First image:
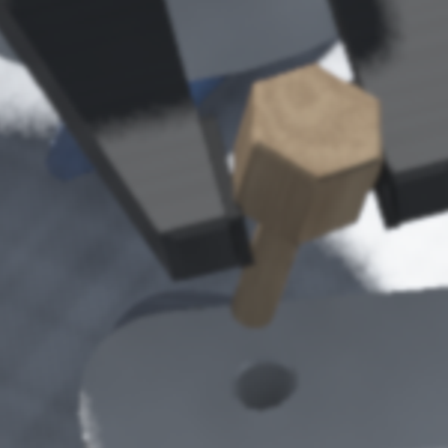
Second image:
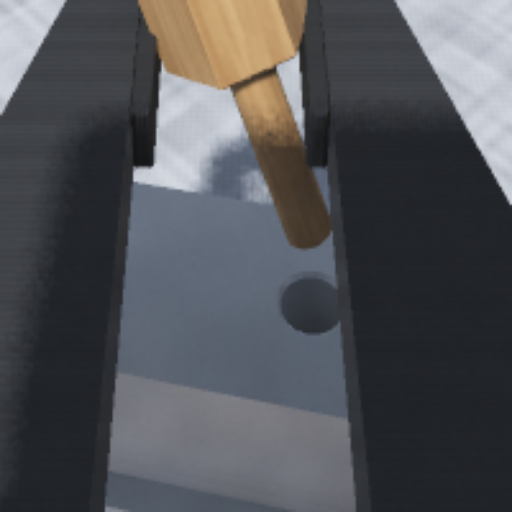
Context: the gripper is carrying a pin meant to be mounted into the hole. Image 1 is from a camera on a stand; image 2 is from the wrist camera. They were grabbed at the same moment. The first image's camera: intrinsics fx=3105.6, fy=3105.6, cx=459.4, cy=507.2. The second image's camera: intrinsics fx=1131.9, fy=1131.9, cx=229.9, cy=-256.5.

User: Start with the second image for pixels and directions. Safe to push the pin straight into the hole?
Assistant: No. Tilt the pin's top 19 degrees right and 8 degrees closer to the camera, pivoting on its tip. Move the pin 1 mm farther from the camera. Then push it straight in.
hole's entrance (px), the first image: [263, 383]
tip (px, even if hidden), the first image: [251, 312]
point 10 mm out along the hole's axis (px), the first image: [249, 325]
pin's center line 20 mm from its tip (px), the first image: [289, 204]
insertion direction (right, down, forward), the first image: [0.10, 0.59, 0.80]
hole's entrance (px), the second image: [312, 302]
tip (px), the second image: [310, 234]
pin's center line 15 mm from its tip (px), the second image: [265, 111]
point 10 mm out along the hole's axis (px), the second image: [315, 237]
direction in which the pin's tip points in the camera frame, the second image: [0.31, 0.91, 0.28]
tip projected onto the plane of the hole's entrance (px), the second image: [307, 307]
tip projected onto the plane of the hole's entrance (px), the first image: [267, 377]
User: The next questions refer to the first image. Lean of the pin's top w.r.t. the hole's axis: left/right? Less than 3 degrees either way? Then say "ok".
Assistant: right
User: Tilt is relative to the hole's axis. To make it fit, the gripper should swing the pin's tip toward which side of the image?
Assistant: Right
